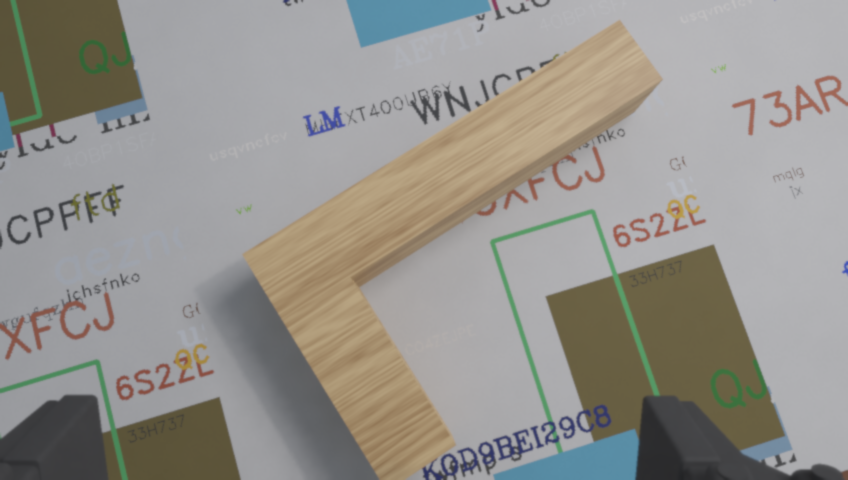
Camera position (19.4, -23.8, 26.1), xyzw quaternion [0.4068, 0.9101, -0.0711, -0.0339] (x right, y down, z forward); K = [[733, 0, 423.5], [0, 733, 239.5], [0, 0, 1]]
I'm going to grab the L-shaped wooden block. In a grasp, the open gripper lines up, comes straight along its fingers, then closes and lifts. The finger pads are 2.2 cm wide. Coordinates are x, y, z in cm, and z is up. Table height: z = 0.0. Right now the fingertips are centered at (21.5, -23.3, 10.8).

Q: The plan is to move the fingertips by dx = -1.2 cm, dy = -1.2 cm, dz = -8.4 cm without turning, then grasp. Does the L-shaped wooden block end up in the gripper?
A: Yes
